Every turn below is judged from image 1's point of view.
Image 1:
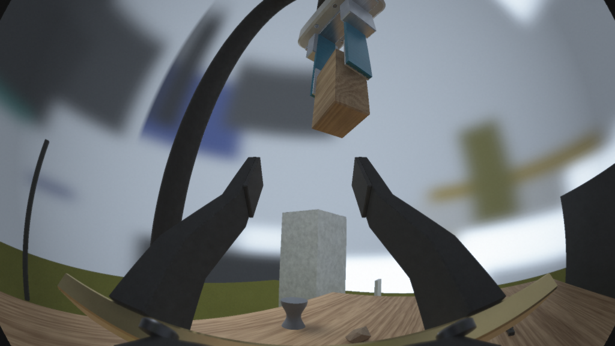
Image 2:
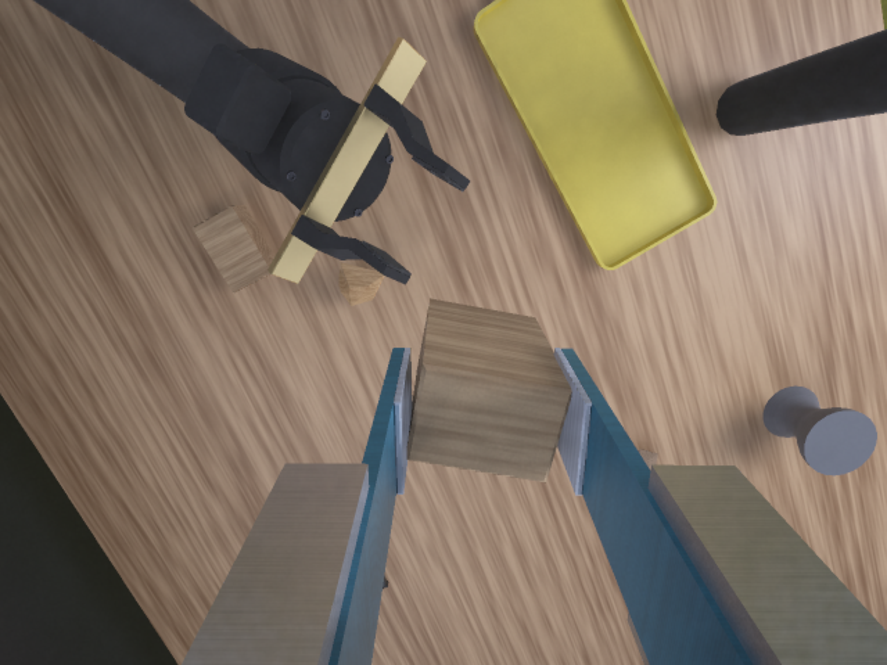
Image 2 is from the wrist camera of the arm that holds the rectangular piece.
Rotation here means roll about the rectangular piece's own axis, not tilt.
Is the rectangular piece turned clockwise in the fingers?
no
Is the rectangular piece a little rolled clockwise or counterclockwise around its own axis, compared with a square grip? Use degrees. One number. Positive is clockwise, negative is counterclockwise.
-10
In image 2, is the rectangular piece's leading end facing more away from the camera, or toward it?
away
